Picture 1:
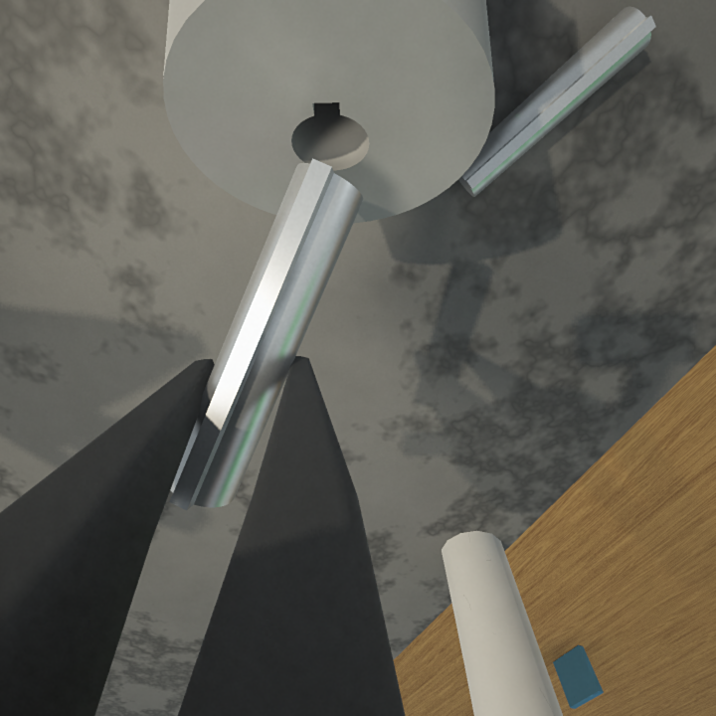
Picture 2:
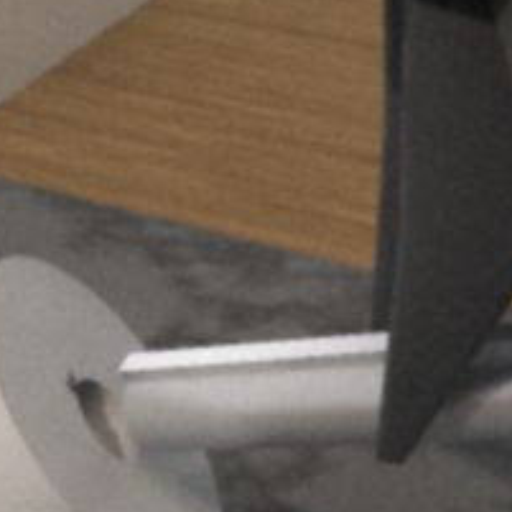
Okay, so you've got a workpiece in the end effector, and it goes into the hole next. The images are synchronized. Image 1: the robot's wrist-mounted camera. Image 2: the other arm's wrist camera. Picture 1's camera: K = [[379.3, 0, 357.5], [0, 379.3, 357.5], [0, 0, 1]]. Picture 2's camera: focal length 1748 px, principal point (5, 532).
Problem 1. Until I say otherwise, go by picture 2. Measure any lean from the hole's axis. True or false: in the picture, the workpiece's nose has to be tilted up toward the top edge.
False
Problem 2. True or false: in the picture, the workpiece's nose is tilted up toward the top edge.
True
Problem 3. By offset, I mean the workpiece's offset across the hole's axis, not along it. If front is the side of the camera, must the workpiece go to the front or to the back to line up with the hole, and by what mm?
To the front, 1 mm.
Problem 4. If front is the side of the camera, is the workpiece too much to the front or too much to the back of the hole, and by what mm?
Too much to the back, 1 mm.
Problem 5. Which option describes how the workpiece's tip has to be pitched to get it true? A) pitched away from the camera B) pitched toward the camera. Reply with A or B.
B
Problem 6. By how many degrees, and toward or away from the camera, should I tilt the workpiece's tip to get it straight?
18.2 degrees, toward the camera.
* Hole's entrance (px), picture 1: (330, 144)
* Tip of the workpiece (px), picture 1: (330, 184)
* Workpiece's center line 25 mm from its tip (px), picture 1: (286, 287)
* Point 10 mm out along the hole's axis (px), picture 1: (331, 185)
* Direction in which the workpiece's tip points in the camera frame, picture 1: [0.41, -0.91, -0.08]
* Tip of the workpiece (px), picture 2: (151, 406)
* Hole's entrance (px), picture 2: (108, 419)
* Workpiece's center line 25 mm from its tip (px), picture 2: (271, 399)
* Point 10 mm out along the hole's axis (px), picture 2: (151, 391)
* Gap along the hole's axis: 8 mm
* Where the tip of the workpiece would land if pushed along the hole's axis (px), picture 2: (116, 429)
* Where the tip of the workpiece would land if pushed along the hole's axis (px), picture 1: (330, 152)
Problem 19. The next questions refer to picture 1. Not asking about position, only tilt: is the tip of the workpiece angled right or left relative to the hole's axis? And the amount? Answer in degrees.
24.1° right
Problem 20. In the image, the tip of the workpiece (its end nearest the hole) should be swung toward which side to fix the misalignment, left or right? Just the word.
left
